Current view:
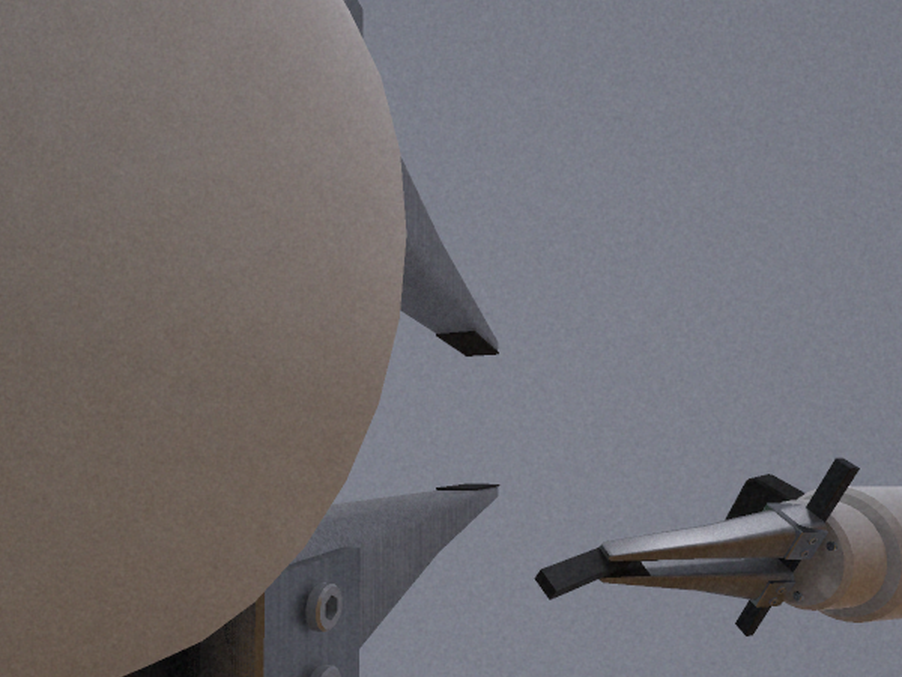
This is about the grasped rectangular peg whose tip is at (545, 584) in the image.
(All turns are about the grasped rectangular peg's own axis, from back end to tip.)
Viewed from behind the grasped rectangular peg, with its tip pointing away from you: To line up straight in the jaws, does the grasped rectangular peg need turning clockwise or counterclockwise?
Clockwise
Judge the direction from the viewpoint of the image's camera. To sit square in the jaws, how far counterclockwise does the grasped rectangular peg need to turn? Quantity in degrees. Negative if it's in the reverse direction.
13
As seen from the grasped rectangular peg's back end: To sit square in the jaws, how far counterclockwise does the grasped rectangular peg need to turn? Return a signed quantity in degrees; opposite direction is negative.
-13
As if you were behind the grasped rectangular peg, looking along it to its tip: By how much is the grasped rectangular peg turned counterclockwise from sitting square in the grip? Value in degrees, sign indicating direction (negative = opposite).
13
